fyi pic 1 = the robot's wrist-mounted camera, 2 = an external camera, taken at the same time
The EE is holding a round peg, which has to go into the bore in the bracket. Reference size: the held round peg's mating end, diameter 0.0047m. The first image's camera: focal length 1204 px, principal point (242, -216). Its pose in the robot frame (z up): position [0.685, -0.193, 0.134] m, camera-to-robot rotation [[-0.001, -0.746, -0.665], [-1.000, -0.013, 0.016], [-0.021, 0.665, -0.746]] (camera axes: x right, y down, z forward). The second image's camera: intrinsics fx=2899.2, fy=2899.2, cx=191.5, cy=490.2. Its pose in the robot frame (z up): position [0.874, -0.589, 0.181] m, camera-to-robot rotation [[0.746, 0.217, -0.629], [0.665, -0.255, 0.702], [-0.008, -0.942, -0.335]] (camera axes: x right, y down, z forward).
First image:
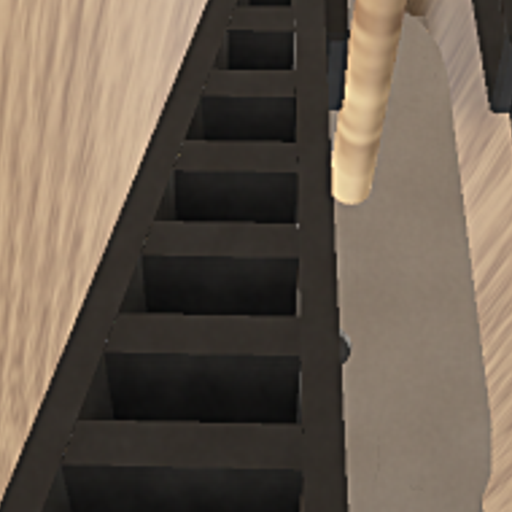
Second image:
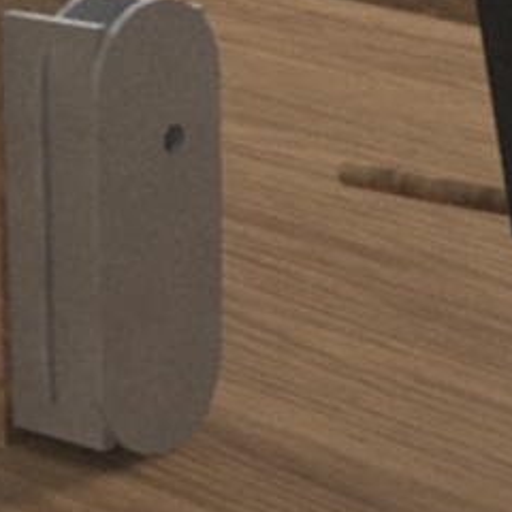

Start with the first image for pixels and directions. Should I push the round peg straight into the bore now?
Yes. It's lined up and straight, so guide it straight in.
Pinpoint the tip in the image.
(349, 185)
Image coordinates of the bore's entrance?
(330, 345)
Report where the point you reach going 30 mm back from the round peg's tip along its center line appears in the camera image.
(377, 20)
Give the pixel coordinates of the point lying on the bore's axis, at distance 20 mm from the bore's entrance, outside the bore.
(337, 274)
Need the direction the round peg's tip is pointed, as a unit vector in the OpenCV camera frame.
[-0.03, 0.74, 0.67]
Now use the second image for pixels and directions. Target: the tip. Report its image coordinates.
(345, 172)
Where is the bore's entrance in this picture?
(174, 139)
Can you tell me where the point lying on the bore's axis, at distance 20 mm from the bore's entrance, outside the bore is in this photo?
(257, 155)
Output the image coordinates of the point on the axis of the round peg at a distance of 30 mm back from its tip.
(482, 197)
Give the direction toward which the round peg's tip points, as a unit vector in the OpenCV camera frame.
[-0.73, -0.21, 0.65]
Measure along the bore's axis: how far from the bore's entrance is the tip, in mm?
40.4 mm
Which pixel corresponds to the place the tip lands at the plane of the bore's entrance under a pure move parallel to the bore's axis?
(173, 139)
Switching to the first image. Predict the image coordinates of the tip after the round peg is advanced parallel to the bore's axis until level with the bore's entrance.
(332, 345)
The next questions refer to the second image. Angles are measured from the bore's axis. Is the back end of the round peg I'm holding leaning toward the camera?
Yes.
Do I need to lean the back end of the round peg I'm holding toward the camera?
No.
